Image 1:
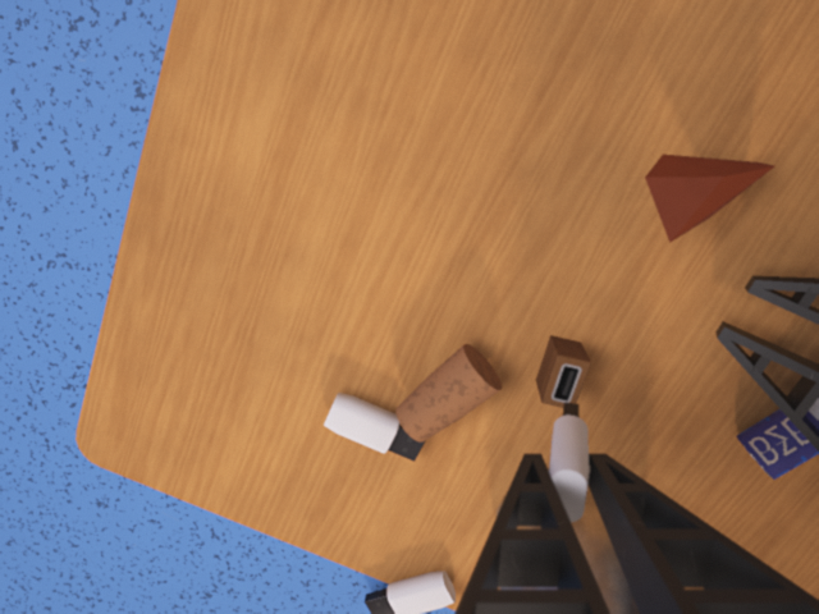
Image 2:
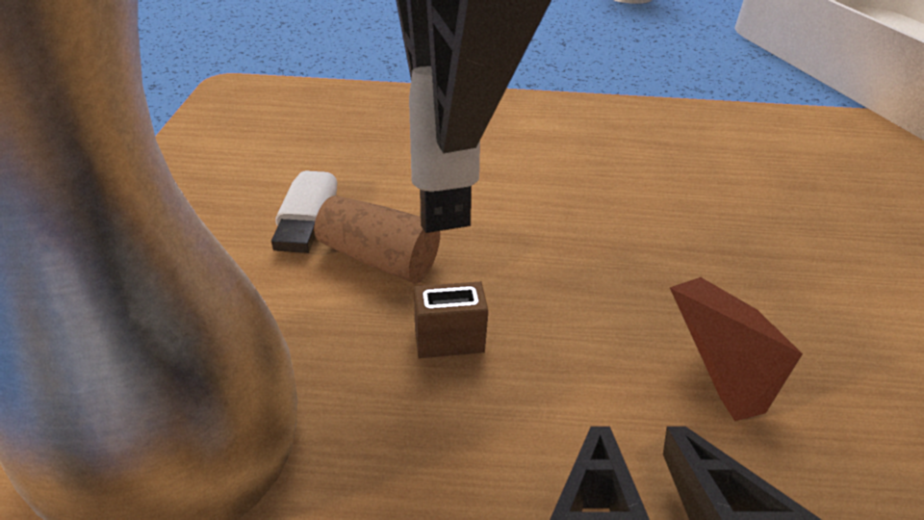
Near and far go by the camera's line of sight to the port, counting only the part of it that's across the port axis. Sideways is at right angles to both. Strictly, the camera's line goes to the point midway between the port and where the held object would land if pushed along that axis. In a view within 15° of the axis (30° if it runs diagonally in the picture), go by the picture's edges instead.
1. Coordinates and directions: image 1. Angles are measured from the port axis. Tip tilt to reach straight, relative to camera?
7° toward the camera.
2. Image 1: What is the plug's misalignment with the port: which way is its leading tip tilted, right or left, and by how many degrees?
Right, 9 degrees
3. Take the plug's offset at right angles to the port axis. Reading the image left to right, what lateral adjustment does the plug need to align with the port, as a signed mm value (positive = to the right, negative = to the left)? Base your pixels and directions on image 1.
+2.8 mm
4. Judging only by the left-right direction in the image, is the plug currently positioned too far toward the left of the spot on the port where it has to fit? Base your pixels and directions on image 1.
Yes
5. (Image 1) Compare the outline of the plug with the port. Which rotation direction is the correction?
Clockwise
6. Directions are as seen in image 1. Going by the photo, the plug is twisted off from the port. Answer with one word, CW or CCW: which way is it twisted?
CCW
